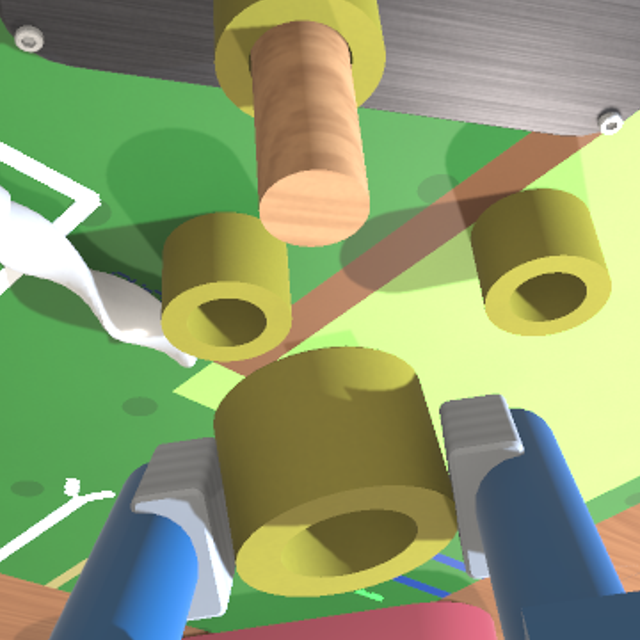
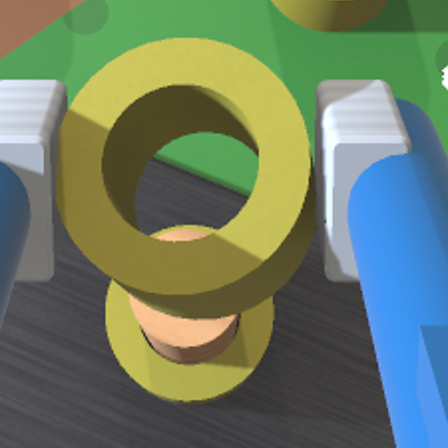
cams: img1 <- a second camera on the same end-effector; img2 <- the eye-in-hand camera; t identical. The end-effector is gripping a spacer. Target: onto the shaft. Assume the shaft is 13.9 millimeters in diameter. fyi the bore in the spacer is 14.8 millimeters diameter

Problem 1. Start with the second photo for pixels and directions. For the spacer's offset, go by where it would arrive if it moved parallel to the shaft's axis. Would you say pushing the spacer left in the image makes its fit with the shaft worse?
No
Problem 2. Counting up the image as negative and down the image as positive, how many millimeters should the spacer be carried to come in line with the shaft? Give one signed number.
+5.9 mm
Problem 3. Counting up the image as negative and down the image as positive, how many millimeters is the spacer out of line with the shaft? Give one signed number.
-5.9 mm
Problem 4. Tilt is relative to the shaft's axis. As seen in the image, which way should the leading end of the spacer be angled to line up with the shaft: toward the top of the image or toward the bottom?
top
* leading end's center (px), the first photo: (317, 408)
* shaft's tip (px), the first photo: (314, 209)
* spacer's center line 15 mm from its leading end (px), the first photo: (345, 525)
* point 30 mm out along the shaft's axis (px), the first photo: (334, 411)
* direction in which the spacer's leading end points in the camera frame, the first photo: [-0.22, -0.76, 0.61]
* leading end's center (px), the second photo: (203, 200)
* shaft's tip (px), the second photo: (185, 287)
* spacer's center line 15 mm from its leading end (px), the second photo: (183, 166)
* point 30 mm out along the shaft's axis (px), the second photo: (179, 251)
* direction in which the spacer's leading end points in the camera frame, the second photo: [0.12, 0.42, 0.90]
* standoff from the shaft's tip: 25.4 mm
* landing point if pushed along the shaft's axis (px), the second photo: (205, 238)
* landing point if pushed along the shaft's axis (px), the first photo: (303, 243)
